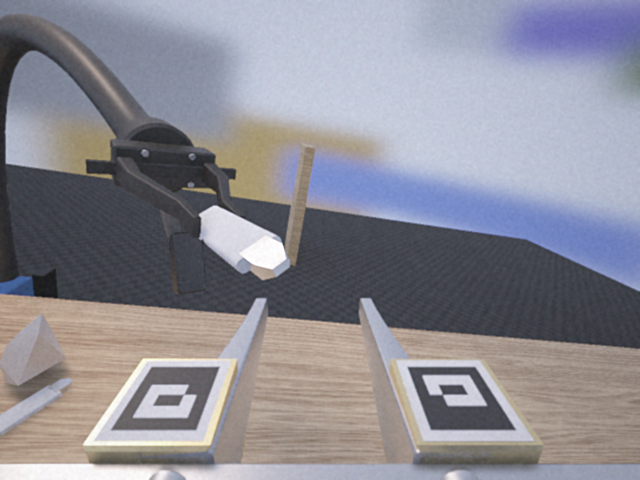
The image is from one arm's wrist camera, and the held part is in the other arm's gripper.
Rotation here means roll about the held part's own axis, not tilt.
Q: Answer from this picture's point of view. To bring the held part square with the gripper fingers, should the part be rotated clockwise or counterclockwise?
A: clockwise

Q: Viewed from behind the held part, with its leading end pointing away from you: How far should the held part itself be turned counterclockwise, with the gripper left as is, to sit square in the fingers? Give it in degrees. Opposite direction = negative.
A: 30

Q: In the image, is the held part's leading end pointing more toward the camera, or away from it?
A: toward
